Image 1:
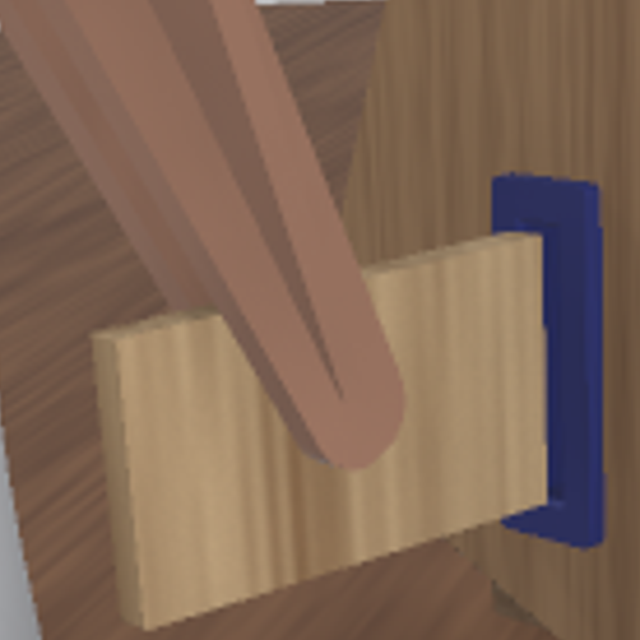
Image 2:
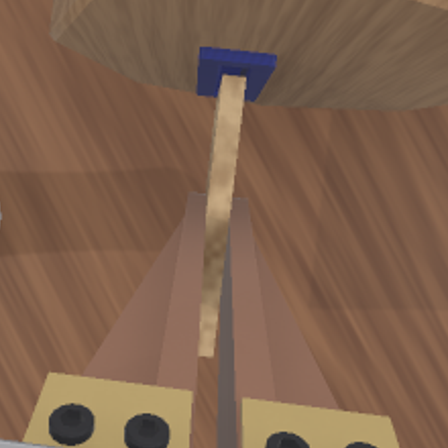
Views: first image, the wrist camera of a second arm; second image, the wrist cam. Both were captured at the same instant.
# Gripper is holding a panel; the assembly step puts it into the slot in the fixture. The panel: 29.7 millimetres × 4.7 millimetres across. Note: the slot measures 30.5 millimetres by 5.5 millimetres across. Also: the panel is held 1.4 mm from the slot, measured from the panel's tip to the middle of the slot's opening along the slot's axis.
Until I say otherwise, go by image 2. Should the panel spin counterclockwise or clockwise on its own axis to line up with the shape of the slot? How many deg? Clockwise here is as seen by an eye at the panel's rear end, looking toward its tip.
0°

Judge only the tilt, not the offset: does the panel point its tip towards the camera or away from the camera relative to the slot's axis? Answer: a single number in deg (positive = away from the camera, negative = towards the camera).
0

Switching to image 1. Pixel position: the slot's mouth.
[540, 365]

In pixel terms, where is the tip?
[531, 369]

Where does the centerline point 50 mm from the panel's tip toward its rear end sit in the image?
[169, 470]

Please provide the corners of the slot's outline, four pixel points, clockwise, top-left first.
[520, 223], [555, 228], [560, 503], [526, 494]

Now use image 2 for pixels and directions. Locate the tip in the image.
[229, 89]

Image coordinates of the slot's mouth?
[230, 82]

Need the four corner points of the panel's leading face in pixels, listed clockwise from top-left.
[222, 74], [246, 76], [235, 101], [216, 99]

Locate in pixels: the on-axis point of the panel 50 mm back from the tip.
[203, 312]

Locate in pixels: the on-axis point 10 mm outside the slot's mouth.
[225, 127]

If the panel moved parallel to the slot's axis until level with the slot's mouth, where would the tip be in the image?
[230, 83]

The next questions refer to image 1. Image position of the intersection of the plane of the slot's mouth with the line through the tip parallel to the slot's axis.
[540, 366]
